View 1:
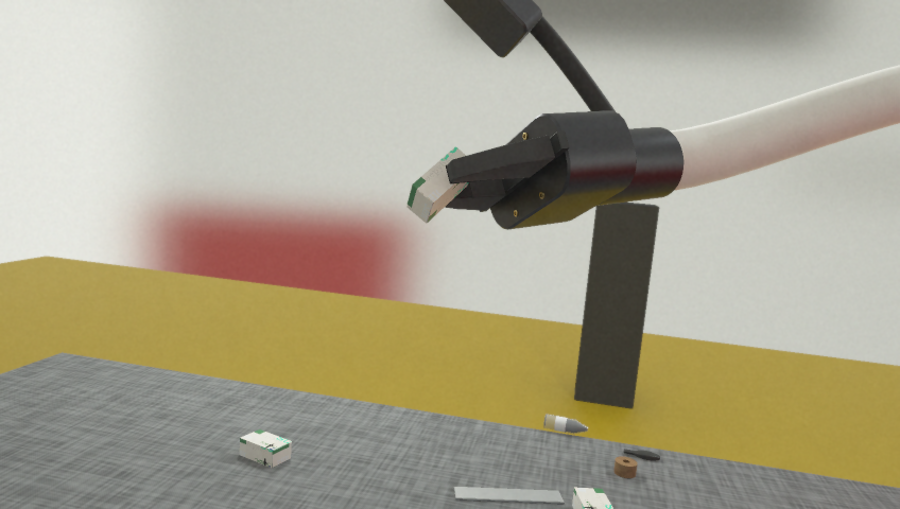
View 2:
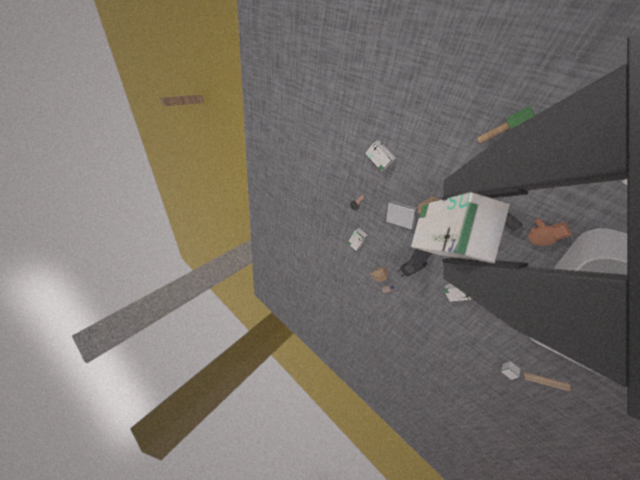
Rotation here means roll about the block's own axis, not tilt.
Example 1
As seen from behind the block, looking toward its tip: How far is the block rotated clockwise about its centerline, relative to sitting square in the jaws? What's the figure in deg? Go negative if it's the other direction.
15

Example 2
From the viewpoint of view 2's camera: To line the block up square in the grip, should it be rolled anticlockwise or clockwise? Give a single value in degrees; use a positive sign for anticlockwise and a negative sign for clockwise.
15

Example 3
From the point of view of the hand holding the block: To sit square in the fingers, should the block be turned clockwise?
no
